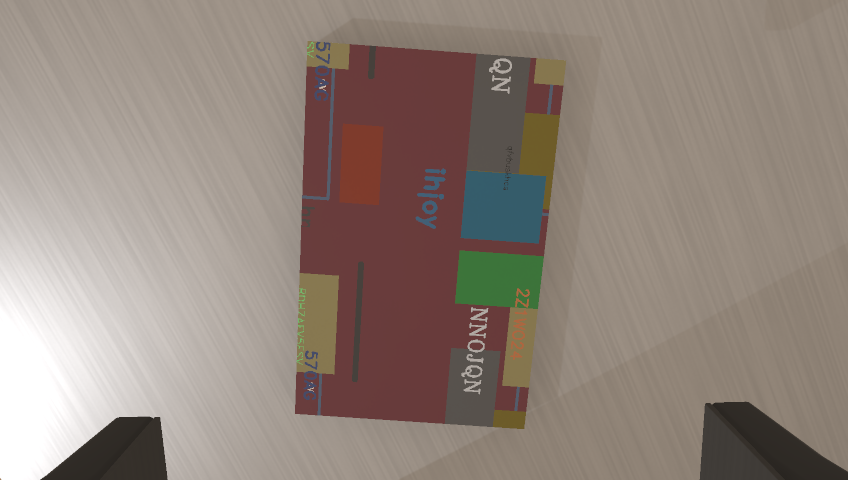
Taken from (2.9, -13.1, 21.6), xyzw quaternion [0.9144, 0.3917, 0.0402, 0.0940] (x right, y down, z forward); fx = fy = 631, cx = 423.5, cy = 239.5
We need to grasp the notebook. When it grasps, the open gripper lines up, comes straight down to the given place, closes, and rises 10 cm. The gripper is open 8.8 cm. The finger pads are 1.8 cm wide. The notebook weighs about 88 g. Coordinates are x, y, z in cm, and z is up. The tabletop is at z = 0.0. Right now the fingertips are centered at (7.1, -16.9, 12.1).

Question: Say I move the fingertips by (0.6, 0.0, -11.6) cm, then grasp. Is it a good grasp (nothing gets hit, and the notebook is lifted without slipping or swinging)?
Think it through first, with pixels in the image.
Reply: Open fingertips: (314, 291) and (568, 284)
Their height above the table: 0.5 cm
Way in: a finger hits the notebook at (311, 320).
Answer: No.

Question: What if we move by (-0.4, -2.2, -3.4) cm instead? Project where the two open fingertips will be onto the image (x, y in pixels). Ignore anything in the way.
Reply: (148, 431) and (545, 422)

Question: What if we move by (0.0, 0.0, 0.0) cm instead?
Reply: (166, 467) and (701, 454)

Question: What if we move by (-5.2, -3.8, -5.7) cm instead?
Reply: (0, 297) and (351, 288)
